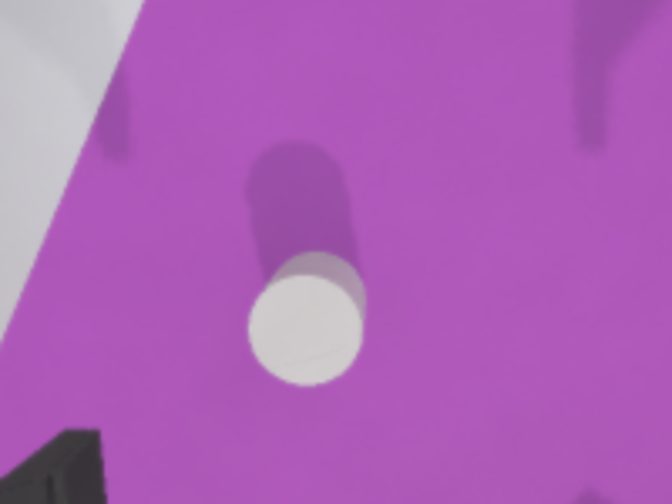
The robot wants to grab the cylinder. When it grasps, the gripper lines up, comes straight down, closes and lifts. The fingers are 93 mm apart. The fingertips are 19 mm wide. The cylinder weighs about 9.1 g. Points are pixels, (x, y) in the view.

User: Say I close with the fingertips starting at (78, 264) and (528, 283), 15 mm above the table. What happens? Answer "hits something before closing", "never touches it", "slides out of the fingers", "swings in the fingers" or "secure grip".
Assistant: secure grip
